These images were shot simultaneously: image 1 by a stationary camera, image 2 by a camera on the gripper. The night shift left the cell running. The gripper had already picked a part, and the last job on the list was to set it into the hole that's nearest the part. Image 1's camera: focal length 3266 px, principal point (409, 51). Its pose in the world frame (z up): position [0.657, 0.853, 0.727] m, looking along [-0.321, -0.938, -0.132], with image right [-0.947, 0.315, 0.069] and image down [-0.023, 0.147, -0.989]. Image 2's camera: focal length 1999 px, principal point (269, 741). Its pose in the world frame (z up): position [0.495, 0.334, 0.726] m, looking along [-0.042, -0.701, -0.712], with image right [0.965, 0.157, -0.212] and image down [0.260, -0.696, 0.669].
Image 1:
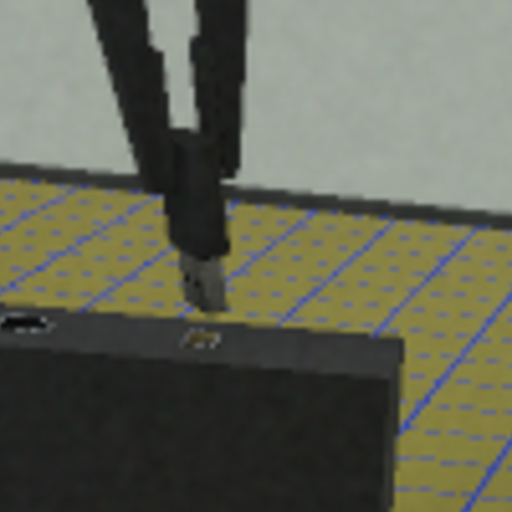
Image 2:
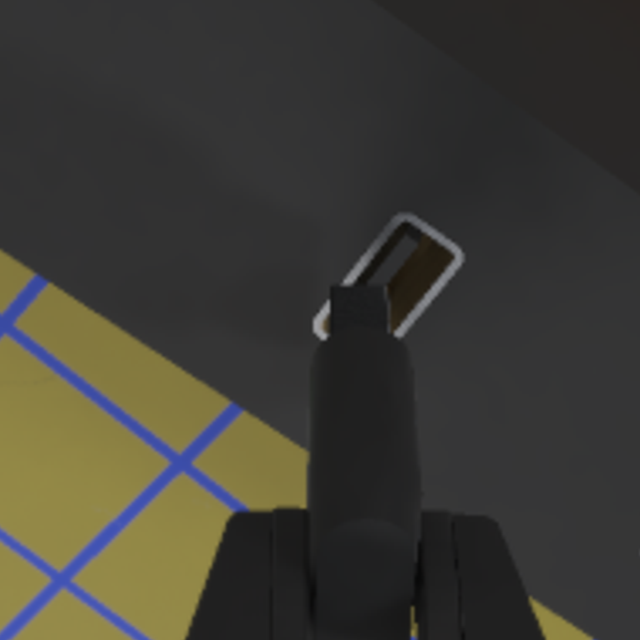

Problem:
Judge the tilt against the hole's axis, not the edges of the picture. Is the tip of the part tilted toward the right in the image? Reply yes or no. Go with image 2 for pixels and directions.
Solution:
no
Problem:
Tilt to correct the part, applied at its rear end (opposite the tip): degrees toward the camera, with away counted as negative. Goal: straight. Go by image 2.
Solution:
-4.4°
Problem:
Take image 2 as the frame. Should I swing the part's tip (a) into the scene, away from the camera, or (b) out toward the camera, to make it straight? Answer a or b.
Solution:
b
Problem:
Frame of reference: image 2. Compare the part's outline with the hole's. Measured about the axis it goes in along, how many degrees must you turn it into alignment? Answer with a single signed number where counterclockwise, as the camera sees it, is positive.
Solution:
-31.4 degrees
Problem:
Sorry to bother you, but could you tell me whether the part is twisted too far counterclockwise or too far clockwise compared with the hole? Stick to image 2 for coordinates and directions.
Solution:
Counterclockwise
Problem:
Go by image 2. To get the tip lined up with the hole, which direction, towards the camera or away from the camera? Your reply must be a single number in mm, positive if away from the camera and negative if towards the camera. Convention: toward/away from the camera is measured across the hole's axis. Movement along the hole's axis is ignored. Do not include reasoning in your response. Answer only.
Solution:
-2.1
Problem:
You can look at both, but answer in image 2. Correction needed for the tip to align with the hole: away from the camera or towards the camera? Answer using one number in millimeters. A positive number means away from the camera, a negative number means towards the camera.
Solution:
-2.1
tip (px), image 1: (205, 306)
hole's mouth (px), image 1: (201, 339)
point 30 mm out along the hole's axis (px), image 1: (210, 189)
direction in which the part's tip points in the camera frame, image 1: [0.09, 0.97, 0.24]
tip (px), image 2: (356, 350)
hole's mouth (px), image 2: (386, 292)
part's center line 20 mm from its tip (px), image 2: (360, 493)
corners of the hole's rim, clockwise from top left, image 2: (403, 217), (457, 255), (369, 362), (317, 327)
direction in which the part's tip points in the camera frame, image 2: [0.02, -0.66, 0.75]
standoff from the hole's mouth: 6.2 mm
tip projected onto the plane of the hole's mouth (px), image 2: (369, 310)
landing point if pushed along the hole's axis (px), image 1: (203, 337)
